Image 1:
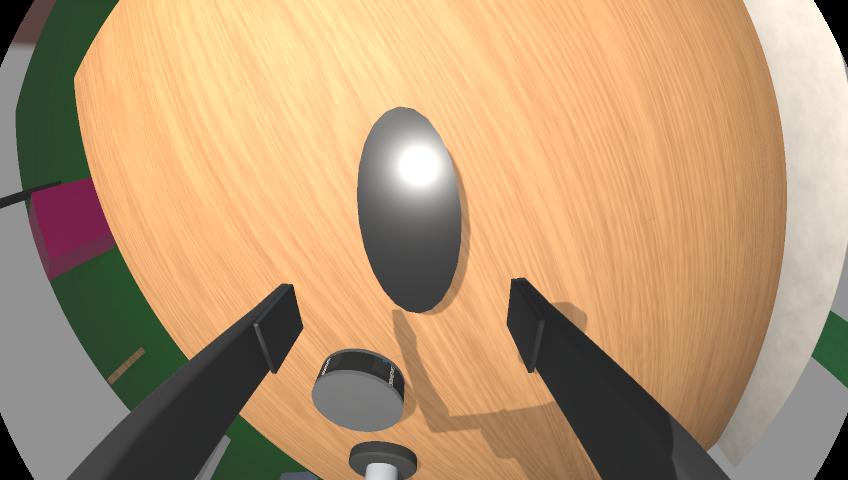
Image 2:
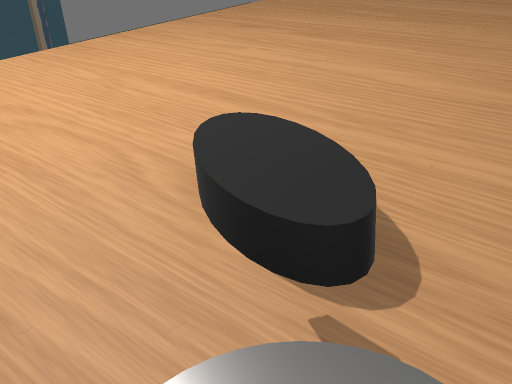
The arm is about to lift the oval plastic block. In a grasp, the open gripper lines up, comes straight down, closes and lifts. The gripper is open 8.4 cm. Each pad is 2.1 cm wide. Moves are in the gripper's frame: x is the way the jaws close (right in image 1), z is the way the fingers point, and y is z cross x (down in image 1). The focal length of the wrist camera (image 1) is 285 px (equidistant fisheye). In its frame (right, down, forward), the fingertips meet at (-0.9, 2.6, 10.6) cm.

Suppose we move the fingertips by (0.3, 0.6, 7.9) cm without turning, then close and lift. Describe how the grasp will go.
The fingers miss it, and close on air.

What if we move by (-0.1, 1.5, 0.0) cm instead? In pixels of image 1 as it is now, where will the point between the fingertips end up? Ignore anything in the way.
(401, 339)

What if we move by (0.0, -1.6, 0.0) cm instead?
(397, 269)

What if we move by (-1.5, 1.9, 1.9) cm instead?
(374, 322)

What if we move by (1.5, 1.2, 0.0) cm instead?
(440, 332)

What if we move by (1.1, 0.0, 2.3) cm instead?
(429, 281)

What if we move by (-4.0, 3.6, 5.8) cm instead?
(347, 311)

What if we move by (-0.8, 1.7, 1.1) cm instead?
(387, 326)

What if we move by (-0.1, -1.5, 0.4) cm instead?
(396, 266)
